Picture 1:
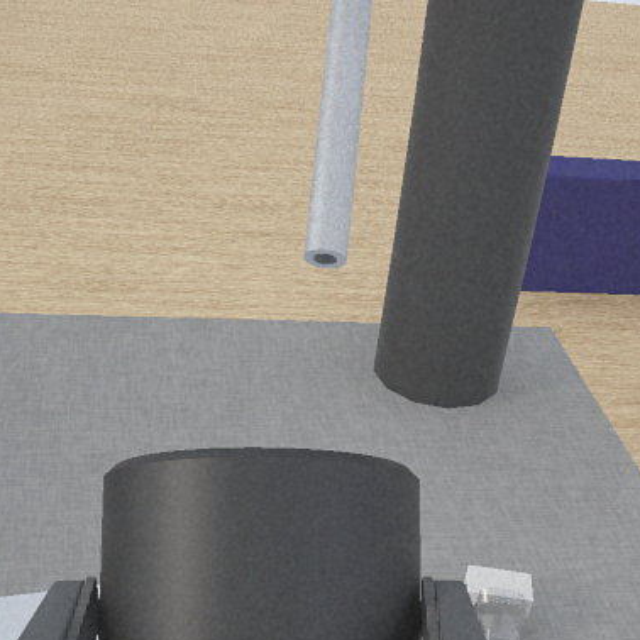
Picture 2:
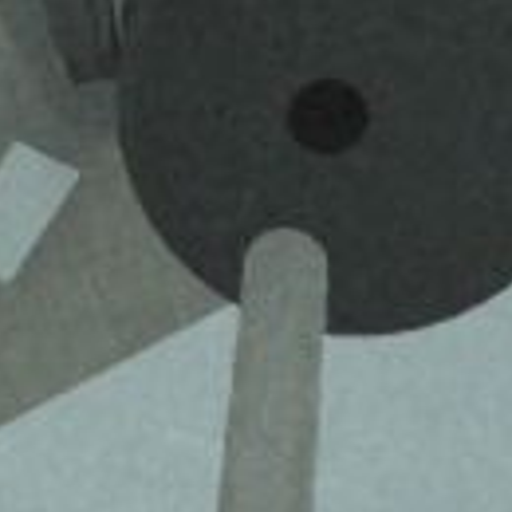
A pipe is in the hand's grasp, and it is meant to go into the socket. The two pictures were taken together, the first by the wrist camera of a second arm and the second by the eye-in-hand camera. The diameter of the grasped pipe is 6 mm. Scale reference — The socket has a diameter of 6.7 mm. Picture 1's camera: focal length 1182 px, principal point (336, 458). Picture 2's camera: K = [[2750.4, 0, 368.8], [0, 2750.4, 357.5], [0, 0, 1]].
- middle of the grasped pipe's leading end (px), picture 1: (325, 259)
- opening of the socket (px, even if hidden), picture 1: (286, 472)
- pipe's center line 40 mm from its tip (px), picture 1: (351, 9)
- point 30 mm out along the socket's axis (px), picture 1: (287, 252)
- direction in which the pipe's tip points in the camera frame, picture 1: [-0.09, 0.96, -0.27]
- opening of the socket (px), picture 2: (327, 117)
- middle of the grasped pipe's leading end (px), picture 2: (285, 266)
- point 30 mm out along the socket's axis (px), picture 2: (350, 227)
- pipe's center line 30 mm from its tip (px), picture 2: (268, 472)
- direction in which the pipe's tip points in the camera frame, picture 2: [0.01, -0.46, 0.89]
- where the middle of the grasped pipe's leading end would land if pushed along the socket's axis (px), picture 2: (271, 151)
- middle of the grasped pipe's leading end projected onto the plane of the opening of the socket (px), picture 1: (324, 474)
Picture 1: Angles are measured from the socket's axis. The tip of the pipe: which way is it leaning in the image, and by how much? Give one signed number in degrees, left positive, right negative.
5°
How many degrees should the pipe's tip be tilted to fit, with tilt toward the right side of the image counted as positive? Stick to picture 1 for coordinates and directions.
5°
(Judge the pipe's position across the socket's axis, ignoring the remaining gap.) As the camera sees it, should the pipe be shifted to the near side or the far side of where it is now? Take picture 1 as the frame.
the near side
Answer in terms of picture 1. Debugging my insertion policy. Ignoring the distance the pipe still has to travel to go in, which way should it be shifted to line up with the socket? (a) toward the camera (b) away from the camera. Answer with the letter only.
a
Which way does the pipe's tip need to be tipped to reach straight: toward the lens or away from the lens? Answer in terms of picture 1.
Away from the lens, by 6°.
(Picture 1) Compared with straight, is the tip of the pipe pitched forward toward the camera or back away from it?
The tip is pitched forward toward the camera.
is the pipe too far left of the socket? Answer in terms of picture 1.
no
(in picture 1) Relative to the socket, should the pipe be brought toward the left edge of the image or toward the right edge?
It should be brought toward the left edge.
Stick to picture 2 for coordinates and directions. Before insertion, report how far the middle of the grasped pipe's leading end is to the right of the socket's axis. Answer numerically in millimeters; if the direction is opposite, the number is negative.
-5.1
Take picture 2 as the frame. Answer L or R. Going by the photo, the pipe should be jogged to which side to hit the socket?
R
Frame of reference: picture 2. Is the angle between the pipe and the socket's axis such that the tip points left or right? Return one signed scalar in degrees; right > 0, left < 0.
5
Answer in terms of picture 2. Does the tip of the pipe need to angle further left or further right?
Further left
